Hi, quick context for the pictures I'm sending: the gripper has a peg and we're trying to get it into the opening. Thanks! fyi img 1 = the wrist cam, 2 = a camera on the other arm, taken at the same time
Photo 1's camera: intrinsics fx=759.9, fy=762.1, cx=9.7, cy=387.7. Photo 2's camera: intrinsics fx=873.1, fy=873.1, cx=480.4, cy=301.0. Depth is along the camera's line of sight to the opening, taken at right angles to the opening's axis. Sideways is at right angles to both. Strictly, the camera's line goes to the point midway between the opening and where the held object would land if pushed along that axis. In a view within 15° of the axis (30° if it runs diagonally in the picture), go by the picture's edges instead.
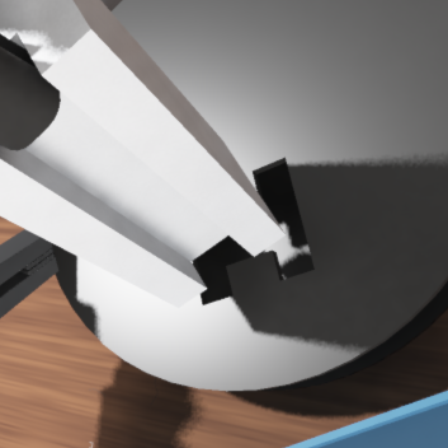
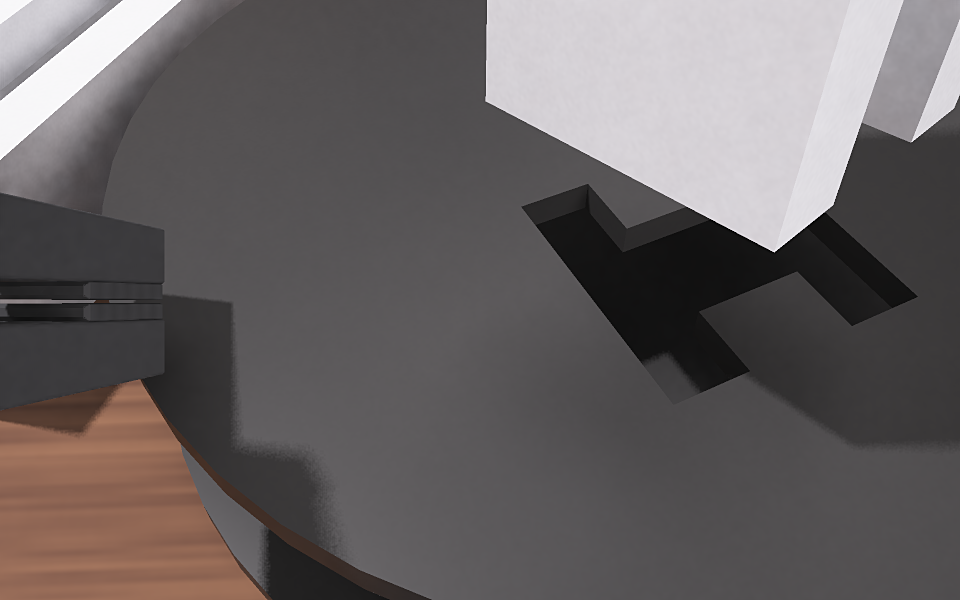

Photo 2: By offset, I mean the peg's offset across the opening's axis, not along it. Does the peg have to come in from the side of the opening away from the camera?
No
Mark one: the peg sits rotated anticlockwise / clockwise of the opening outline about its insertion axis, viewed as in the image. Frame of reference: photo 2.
anticlockwise
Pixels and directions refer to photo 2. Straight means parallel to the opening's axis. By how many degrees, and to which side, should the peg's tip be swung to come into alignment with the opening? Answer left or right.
2 degrees, left
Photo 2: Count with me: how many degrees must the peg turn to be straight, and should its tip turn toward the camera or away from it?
6 degrees, away from the camera.
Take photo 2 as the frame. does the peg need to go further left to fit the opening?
no
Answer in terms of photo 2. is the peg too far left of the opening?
yes
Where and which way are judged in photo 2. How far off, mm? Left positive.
4 mm
